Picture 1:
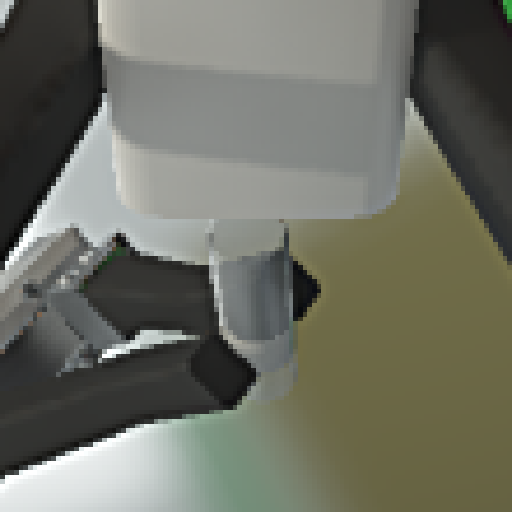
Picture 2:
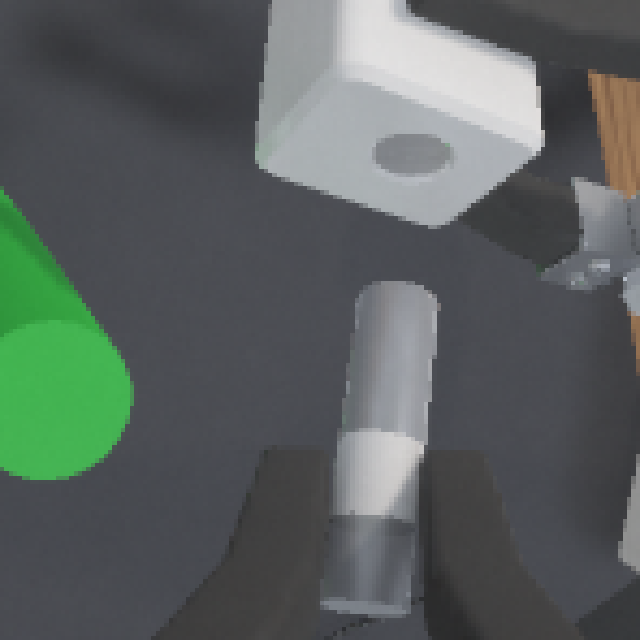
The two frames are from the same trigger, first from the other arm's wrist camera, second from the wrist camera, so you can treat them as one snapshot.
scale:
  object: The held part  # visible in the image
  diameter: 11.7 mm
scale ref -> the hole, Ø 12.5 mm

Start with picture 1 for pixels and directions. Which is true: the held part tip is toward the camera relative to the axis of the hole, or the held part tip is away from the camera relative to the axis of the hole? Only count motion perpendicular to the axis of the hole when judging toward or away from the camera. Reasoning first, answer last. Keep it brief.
Picture 1: tip at (247, 233), hole at (245, 123)
Picture 2: tip at (398, 297), hole at (411, 159)
Let g be the gap along the axis, d the offset away from picture 1's camera, and s the offset to the right in picture 1
s ≈ 0.1 mm
In picture 1 it looks 16.5 mm out along the axis: 0.71 g - 0.7 d = 16.5
In picture 2 it looks -1.9 mm across the axis (right is positive): -0.83 d - 0.55 s = -1.9
Solving: g = 25.4 mm, d = 2.2 mm
Answer: Away
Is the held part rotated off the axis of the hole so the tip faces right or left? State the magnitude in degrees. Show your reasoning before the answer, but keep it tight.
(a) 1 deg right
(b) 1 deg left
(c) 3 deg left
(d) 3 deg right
Tip at (247, 233)
30 mm back along its center line: (258, 332)
If it were straight, that would be at (248, 343)
The difference has a component of 10.3 px right
At about 6.22 px/mm, that's 10.3 / 6.22 = 1.7 mm
Its rear end leans asin(1.7 / 30) = 3° that way, so its tip points left
Answer: c
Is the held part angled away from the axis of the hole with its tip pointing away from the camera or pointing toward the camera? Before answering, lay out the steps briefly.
Tip at (247, 233)
30 mm back along its center line: (258, 332)
If it were straight, that would be at (248, 343)
The difference has a component of 11.1 px away from the camera
At about 4.81 px/mm, that's 11.1 / 4.81 = 2.3 mm
Its rear end leans asin(2.3 / 30) = 4° that way, so its tip points toward the camera
Answer: Toward
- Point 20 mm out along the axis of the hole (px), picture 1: (246, 221)
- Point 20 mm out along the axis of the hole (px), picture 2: (411, 268)
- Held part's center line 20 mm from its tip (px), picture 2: (384, 425)
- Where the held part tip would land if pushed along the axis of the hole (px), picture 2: (399, 154)
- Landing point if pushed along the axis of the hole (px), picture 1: (245, 111)
